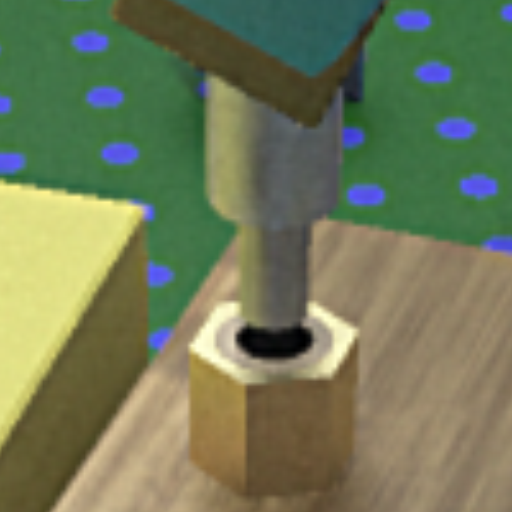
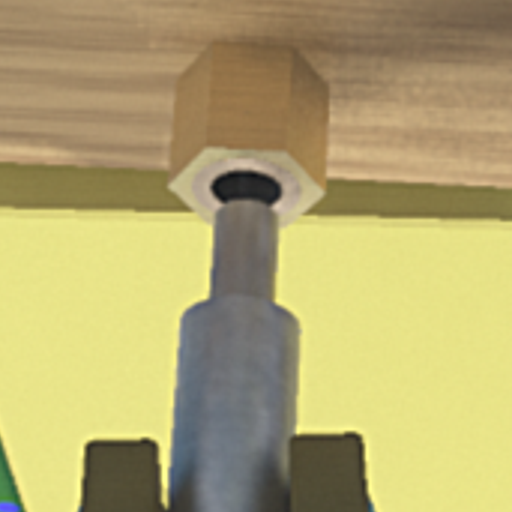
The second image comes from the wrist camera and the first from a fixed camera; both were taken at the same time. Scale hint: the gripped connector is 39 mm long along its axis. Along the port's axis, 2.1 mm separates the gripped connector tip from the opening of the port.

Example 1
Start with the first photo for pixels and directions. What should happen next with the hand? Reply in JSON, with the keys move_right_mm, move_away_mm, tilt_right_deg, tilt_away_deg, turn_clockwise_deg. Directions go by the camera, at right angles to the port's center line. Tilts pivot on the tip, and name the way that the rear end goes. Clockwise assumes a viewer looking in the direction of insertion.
{"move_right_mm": 0.1, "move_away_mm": 0.2, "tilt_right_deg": 0, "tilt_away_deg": 0, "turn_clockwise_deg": 0}
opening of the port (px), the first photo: [274, 339]
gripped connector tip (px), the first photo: [273, 318]
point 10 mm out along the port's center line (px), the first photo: [275, 228]
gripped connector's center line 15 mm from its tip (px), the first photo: [275, 147]
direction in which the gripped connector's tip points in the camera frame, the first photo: [-0.04, 0.82, 0.58]
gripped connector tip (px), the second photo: [247, 210]
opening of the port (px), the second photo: [246, 189]
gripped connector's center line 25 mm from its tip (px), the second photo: [230, 483]
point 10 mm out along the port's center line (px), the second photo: [240, 293]
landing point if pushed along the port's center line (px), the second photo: [248, 189]
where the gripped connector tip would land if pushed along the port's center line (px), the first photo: [273, 341]
